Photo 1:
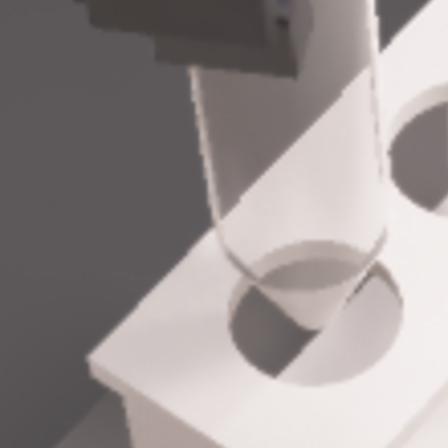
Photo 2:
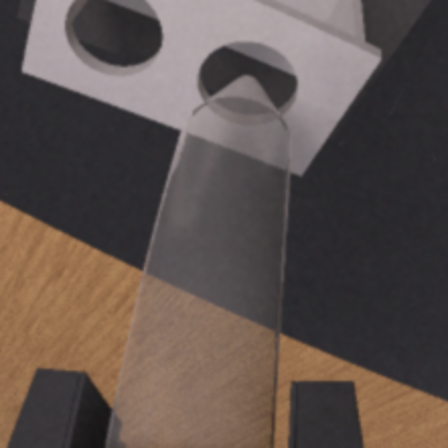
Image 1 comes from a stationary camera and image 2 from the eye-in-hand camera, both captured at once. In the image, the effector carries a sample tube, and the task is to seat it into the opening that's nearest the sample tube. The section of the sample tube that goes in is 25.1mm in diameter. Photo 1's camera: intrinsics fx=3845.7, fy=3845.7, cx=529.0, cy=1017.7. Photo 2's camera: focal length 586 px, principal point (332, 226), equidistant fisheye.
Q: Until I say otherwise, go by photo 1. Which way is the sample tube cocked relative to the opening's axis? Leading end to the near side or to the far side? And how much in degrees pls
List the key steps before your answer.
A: Leading end at (314, 311)
50 mm back along its center line: (288, 93)
If it were straight, that would be at (288, 92)
The difference has a component of 0.7 px to the near side
At about 6.03 px/mm, that's 0.7 / 6.03 = 0.1 mm
Its rear end leans asin(0.1 / 50) = 0° that way
So: 0°
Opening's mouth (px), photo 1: (315, 312)
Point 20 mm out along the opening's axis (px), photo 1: (305, 229)
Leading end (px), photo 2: (247, 86)
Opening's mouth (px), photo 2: (247, 85)
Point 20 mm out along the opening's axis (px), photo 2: (237, 134)
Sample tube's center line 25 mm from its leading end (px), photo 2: (235, 149)
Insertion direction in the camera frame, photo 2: [0.00, -0.74, 0.68]
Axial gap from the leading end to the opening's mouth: 0.2 mm
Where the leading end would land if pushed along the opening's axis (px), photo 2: (247, 85)
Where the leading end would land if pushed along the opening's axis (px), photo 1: (314, 312)
